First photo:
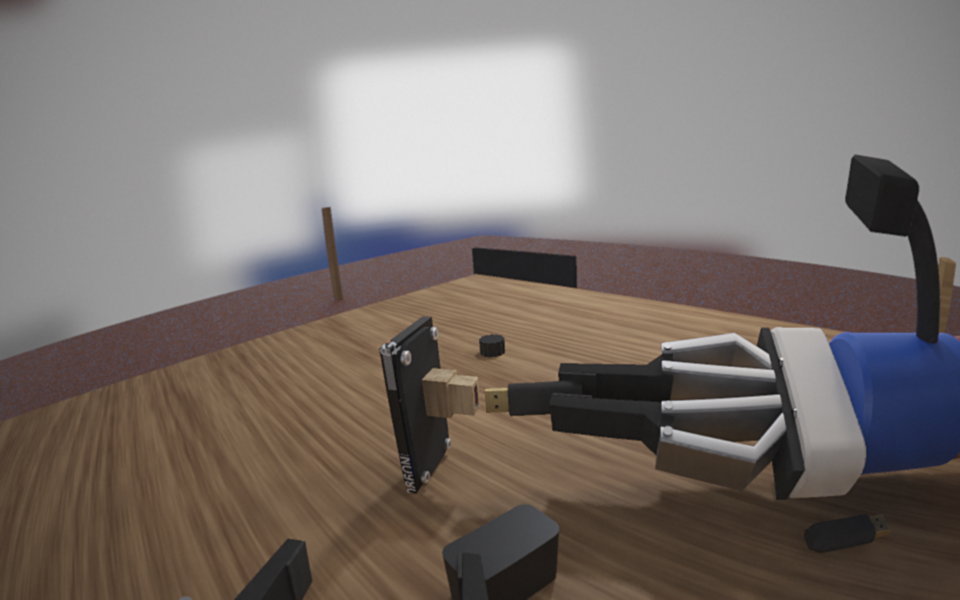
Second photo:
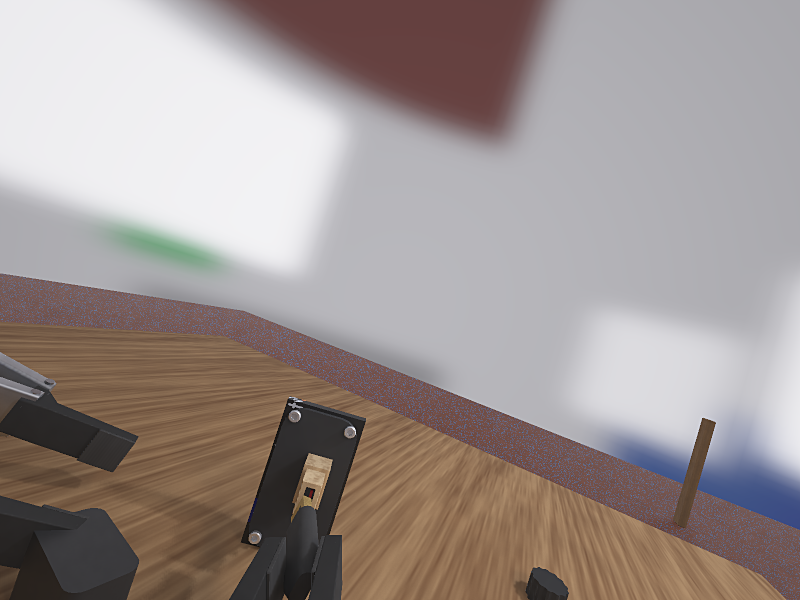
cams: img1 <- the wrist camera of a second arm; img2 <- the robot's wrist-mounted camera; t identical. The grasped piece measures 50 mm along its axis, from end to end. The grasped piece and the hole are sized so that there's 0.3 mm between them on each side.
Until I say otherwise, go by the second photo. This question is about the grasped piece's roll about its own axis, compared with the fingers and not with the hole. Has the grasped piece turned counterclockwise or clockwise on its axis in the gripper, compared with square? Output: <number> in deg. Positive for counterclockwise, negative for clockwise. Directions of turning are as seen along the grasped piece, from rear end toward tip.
-31
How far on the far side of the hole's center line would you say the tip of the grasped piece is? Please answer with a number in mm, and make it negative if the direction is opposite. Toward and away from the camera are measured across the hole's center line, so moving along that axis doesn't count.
1
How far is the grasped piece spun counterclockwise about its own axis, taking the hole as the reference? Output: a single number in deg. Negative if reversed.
-12
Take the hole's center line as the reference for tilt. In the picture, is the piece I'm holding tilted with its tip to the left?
Yes
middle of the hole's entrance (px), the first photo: (476, 396)
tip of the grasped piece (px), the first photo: (485, 400)
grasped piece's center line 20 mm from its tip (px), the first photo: (524, 399)
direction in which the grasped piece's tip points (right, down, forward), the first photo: [-0.99, 0.07, 0.15]
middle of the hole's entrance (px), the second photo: (307, 499)
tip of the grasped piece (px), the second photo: (301, 507)
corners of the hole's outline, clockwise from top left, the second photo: (306, 486), (315, 489), (308, 513), (298, 510)
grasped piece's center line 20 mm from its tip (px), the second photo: (301, 534)
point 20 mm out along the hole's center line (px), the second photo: (299, 524)
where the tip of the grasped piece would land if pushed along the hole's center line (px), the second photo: (303, 501)
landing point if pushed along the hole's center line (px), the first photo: (475, 399)
